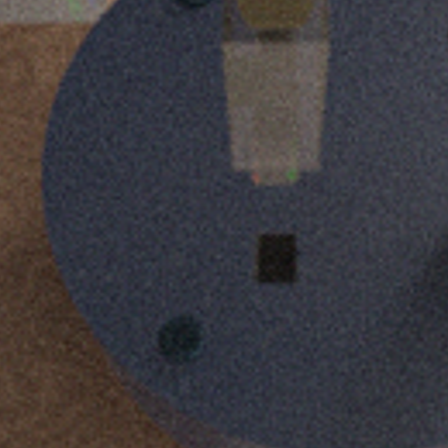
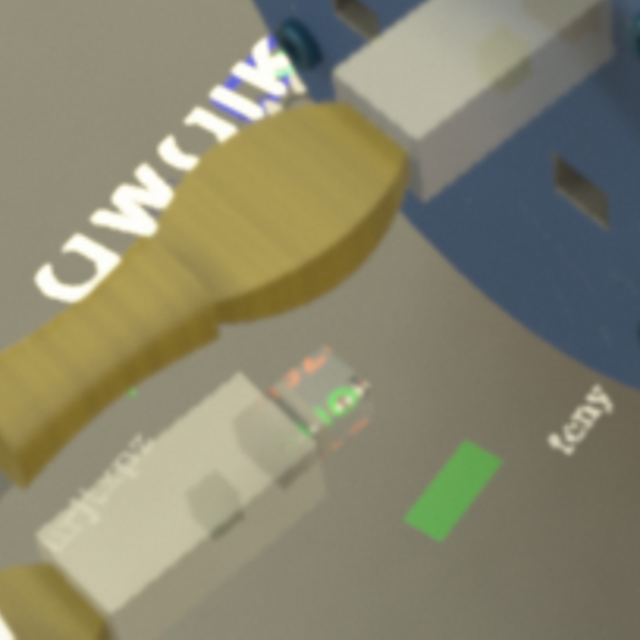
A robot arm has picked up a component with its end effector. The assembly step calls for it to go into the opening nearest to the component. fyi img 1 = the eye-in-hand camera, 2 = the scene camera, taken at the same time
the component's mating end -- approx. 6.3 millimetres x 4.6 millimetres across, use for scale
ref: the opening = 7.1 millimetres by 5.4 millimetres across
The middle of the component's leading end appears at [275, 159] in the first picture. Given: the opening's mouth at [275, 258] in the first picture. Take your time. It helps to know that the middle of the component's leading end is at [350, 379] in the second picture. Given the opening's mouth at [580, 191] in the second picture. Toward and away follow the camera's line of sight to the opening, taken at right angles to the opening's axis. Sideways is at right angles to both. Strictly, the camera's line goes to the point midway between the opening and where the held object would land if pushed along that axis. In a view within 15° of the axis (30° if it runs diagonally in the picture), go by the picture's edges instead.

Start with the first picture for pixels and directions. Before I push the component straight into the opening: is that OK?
Yes. It's lined up and straight, so push it straight in.
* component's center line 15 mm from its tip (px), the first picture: [275, 87]
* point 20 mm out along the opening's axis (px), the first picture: [275, 196]
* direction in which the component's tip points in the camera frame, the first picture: [0.00, 0.35, 0.94]
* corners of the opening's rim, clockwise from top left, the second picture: [554, 154], [606, 195], [607, 229], [556, 188]
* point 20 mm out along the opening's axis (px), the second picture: [428, 316]
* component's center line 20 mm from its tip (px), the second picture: [177, 520]
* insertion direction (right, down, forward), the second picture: [0.70, -0.52, 0.49]
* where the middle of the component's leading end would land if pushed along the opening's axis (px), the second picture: [580, 191]
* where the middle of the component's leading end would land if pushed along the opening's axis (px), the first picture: [275, 258]
